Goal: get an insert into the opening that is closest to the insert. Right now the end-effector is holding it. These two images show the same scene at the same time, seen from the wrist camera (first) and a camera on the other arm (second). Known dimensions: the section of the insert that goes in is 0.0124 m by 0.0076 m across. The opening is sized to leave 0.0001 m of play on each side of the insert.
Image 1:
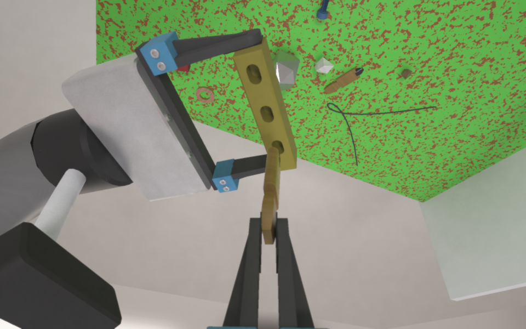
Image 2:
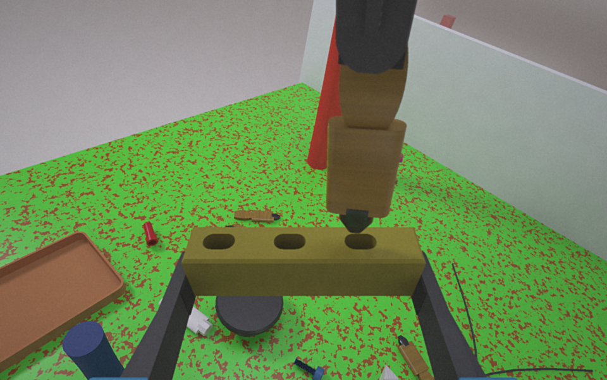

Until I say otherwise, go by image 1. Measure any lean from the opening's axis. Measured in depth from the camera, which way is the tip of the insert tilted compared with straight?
Away from the camera

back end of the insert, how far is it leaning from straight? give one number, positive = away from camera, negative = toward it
-2.0°

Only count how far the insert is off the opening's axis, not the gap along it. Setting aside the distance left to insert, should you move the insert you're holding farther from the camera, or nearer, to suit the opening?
Farther

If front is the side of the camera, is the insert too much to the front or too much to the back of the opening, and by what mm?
Too much to the front, 2.7 mm.

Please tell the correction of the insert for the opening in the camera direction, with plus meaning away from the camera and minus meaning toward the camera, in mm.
+2.7 mm

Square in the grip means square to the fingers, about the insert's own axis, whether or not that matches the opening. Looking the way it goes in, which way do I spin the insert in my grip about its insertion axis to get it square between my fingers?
Clockwise

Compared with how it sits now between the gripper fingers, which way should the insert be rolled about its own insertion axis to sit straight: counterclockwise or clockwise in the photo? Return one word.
clockwise

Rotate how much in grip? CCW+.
-6.7°

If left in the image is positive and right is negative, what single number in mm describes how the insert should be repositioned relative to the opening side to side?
-1.7 mm

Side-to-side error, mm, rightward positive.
-1.7 mm

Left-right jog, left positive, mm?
-1.7 mm

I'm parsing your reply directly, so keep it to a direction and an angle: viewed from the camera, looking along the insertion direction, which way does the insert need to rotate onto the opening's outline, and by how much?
counterclockwise 9.3°

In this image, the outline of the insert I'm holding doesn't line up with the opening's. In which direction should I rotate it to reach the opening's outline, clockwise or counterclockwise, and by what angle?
Counterclockwise, 9.3°.
